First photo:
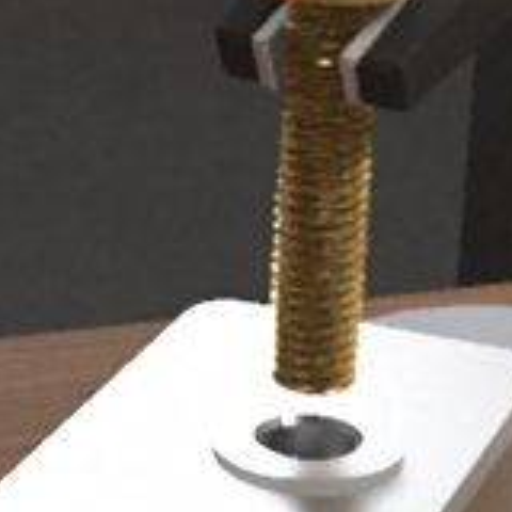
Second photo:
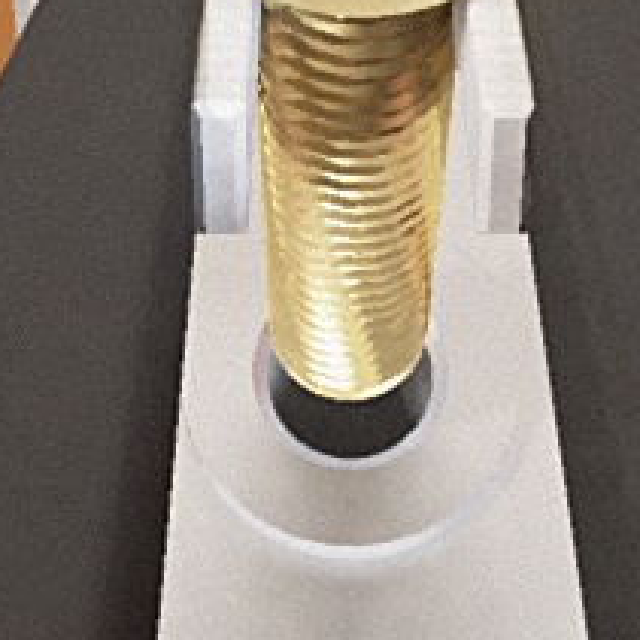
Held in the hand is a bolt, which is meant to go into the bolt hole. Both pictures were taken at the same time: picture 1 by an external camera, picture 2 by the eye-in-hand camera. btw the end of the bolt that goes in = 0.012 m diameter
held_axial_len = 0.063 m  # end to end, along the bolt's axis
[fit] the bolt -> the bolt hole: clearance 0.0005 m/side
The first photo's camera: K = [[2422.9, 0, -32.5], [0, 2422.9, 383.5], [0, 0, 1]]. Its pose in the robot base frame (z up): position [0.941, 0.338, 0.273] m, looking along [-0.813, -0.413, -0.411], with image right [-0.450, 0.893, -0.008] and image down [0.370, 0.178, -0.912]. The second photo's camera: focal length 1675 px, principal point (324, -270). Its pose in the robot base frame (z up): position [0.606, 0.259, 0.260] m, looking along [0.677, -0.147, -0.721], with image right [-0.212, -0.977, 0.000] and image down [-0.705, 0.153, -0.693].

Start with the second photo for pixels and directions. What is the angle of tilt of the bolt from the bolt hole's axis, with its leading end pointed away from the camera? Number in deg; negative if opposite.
0
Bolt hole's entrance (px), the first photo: (307, 436)
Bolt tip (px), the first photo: (312, 380)
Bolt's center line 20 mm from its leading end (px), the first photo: (320, 239)
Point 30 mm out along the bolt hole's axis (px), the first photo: (319, 226)
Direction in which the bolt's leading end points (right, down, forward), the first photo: [0.01, 0.91, 0.41]
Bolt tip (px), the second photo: (348, 323)
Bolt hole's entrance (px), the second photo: (350, 368)
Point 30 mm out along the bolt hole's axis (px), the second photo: (355, 173)
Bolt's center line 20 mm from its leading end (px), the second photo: (351, 189)
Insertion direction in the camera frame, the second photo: [0.00, 0.69, 0.72]
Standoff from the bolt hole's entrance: 8 mm
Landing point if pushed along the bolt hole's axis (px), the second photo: (347, 370)
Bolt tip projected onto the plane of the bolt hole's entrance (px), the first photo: (309, 436)
